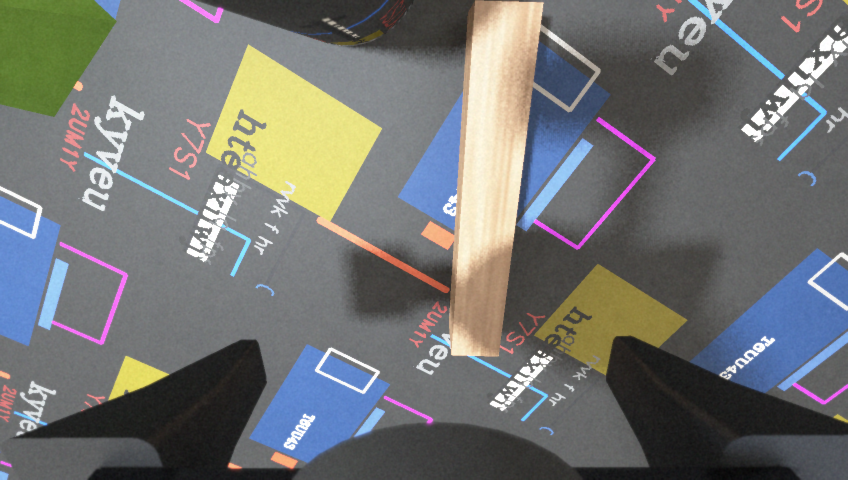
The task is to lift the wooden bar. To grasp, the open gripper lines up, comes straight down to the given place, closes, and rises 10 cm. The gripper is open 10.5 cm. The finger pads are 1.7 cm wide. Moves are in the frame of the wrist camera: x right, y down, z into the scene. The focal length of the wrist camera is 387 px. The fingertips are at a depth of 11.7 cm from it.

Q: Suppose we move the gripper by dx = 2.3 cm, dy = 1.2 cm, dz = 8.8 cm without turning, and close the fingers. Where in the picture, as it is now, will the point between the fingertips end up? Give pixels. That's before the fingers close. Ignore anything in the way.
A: (472, 330)

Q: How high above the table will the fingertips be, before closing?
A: 1.1 cm

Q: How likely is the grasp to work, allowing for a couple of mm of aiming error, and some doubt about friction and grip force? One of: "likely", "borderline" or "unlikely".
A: likely
